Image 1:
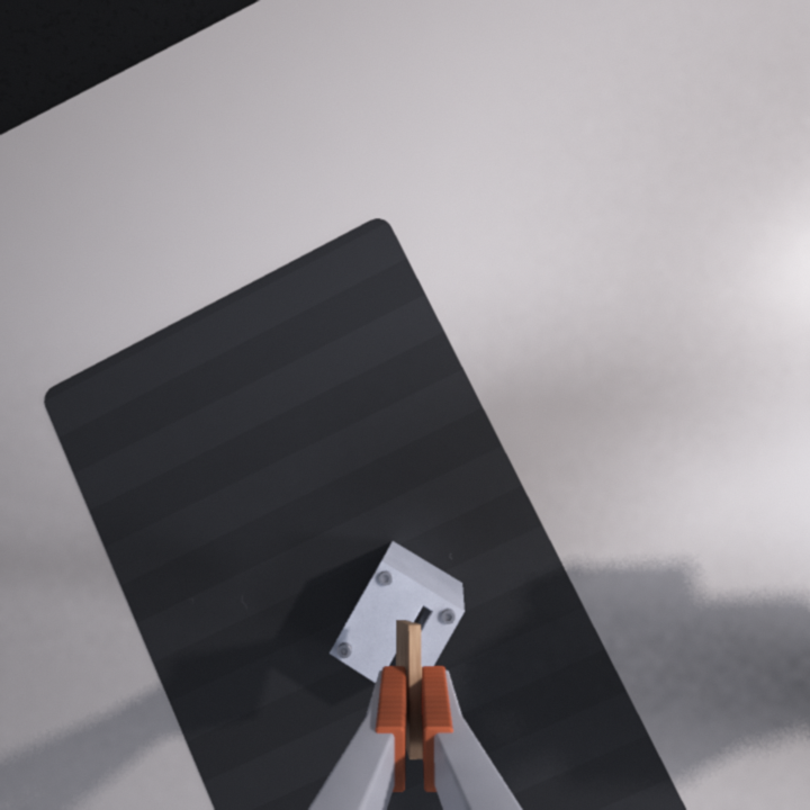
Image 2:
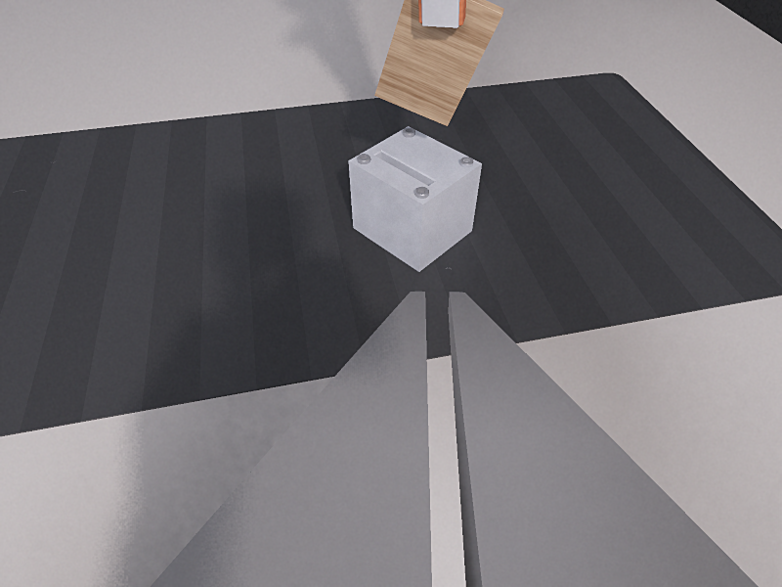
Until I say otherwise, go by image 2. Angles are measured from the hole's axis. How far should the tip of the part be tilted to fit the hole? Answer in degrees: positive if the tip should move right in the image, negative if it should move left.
+16°
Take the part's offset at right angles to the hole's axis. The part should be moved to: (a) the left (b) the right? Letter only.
a
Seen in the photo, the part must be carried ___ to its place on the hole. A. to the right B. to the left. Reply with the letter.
B
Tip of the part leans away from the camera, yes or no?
Yes
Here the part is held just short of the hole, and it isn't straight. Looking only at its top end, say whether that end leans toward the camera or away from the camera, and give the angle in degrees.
Toward the camera, 14°
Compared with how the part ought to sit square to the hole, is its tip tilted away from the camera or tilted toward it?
Away from the camera
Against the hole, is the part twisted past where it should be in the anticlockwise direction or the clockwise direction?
anticlockwise
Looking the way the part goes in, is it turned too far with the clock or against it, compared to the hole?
Against it
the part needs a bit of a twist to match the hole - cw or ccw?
cw
